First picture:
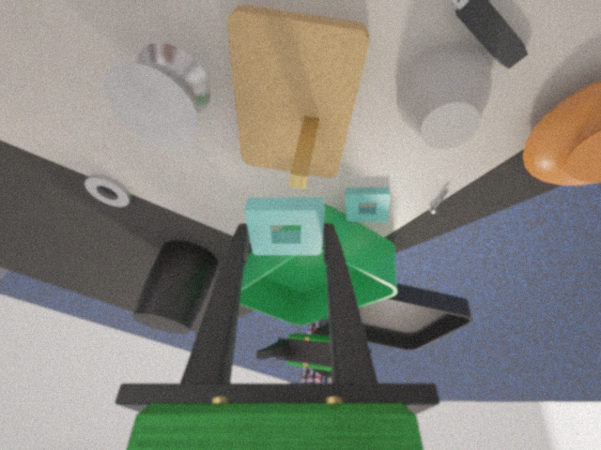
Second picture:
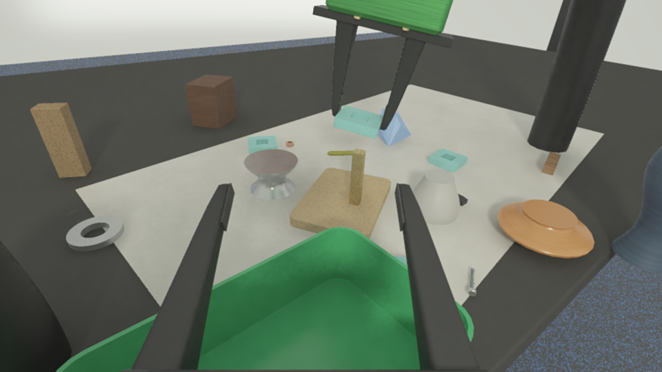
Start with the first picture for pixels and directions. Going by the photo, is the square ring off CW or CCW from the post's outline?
It's off 5° CCW.
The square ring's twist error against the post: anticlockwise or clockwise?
The twist error is anticlockwise.
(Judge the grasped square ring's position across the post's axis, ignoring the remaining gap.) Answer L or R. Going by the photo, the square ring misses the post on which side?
L
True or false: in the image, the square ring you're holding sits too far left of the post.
True
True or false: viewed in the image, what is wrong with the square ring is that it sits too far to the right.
False
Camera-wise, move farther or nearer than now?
Nearer
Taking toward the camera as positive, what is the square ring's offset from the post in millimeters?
-3.6 mm
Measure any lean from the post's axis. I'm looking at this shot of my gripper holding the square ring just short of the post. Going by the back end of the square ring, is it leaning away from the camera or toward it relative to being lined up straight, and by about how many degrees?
Toward the camera, 3°
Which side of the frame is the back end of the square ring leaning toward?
Right
